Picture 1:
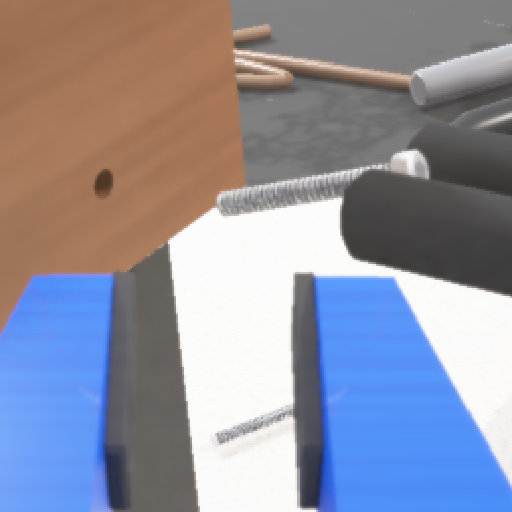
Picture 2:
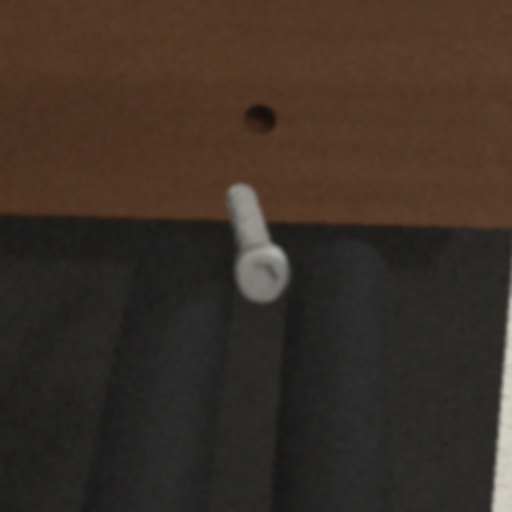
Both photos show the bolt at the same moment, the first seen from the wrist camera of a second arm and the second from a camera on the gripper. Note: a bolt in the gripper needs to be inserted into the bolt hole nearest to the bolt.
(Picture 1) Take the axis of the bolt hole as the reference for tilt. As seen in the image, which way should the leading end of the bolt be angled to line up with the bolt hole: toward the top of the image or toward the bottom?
top
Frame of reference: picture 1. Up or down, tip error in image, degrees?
Down 19°
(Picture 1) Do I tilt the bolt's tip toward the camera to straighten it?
Yes.
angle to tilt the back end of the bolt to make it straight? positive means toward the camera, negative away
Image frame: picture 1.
-2°
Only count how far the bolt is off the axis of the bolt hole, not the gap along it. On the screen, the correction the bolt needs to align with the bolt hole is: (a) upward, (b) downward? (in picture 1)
(b) downward
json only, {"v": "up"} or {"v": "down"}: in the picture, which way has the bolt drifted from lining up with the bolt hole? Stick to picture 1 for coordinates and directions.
{"v": "up"}
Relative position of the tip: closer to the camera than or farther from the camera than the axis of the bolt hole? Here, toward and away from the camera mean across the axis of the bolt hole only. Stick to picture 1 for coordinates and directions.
closer
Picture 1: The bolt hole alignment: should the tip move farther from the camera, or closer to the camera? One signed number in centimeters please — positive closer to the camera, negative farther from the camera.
-0.15
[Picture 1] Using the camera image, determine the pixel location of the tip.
[222, 205]
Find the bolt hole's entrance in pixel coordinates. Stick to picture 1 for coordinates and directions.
[104, 184]
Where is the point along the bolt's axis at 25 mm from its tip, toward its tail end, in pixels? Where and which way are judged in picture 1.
[417, 172]
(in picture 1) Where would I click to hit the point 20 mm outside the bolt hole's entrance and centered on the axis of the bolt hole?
[239, 216]
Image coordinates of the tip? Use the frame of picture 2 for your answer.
[240, 198]
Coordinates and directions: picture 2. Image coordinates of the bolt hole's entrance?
[259, 119]
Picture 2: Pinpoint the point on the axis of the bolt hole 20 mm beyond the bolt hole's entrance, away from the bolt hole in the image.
[247, 220]
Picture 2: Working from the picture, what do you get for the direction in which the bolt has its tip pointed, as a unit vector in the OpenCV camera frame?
[-0.11, -0.20, 0.97]
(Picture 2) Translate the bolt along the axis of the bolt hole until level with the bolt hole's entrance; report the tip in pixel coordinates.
[252, 107]
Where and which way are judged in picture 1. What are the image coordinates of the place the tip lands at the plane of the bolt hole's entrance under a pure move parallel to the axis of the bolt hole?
[98, 176]
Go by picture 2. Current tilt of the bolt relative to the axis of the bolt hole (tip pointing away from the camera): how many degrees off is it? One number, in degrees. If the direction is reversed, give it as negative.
18
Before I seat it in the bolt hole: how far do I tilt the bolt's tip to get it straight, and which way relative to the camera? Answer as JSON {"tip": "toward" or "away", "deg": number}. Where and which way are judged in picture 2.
{"tip": "toward", "deg": 18}
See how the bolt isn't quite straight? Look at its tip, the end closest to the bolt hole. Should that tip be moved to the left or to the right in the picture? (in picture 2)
Right
